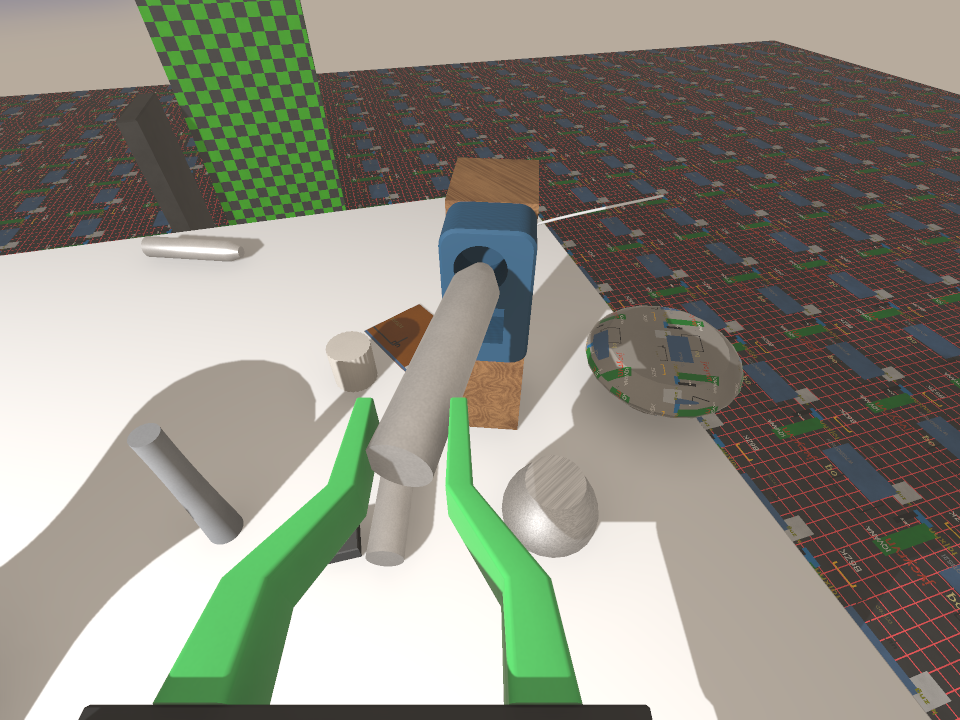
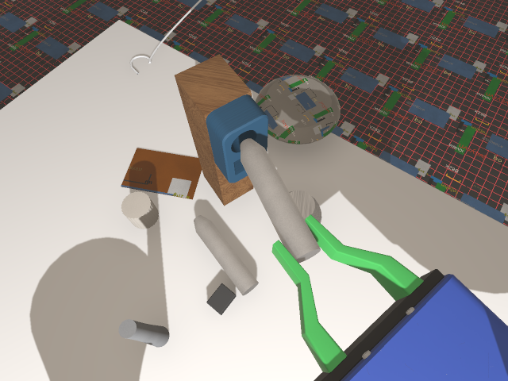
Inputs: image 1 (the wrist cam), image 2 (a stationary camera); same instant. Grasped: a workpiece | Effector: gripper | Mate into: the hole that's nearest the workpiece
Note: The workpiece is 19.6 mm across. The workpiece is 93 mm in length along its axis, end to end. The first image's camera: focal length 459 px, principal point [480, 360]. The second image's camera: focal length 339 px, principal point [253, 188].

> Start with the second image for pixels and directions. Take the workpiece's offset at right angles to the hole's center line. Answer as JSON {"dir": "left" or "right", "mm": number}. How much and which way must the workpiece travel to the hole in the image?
{"dir": "left", "mm": 0.8}

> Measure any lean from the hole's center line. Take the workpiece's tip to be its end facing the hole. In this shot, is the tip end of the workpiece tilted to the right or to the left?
It's tilted to the right.

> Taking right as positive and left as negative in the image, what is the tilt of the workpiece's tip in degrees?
8.8°

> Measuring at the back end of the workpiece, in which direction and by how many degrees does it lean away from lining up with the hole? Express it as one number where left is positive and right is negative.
+8.8°
